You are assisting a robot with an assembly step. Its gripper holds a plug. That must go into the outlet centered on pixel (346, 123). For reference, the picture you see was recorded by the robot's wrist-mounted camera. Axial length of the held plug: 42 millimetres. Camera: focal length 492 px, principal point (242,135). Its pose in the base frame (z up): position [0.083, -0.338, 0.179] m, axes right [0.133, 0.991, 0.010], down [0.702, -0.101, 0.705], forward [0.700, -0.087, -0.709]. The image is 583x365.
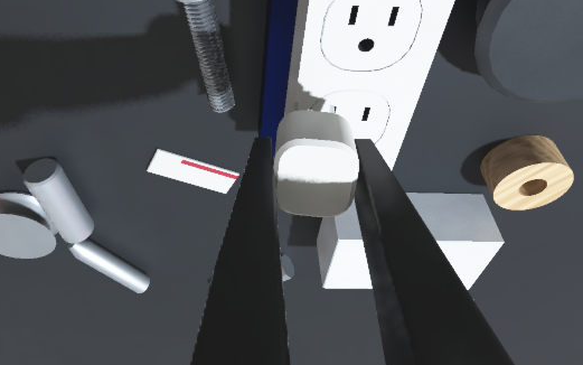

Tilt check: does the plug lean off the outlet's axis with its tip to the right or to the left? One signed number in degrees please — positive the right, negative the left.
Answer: 1
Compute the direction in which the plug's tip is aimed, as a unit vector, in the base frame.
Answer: [0.34, 0.07, -0.94]
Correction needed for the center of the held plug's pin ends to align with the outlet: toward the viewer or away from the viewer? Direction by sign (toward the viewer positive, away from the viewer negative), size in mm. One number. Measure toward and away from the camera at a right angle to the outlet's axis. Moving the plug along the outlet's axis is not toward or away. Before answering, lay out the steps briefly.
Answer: Tip at (311,123), outlet at (346,123)
Gap along the axis ≈ 5.1 mm
Pushed straight in, it lands at (310,114)
Its miss has a component of 16.1 px toward the viewer
Scale that way ≈ 1.9 px/mm
Offset = 16.1 / 1.9 = 8.5 mm
So: -8.5
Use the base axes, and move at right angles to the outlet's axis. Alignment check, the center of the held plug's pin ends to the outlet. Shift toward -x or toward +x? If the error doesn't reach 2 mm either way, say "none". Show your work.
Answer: Move to the right ≈ 12.8 mm, along [-0.13, 0.99, 0.00]
Move away from the viewer ≈ 8.5 mm, along [0.99, 0.13, 0.00]
x: 12.8 × -0.13 + 8.5 × 0.99 = 6.8 mm
So: +x
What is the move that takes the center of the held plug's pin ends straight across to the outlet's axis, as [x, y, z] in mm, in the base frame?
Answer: [6.8, 13.7, 0.0]
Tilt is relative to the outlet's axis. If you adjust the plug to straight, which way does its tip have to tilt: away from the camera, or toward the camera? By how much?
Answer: Toward the camera, 20 degrees
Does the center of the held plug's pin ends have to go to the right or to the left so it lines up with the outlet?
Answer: right
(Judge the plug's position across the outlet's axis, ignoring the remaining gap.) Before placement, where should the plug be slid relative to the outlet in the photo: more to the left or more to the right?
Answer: It should be slid more to the right.
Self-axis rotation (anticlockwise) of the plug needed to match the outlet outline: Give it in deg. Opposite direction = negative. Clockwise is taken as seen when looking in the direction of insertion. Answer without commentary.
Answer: 0
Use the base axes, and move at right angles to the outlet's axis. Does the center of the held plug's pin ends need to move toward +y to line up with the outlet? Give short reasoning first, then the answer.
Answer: Move to the right ≈ 12.8 mm, along [-0.13, 0.99, 0.00]
Move away from the viewer ≈ 8.5 mm, along [0.99, 0.13, 0.00]
y: 12.8 × 0.99 + 8.5 × 0.13 = 13.8 mm
So: yes
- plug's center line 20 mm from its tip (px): (312,148)
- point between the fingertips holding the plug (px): (310,149)
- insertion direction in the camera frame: [-0.01, -0.71, 0.71]
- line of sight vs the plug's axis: 24°
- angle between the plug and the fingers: 20°
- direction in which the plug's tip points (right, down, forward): [0.10, -0.43, 0.90]
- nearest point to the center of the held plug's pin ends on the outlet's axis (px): (348,133)
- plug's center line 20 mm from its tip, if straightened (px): (317,164)
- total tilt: 20°
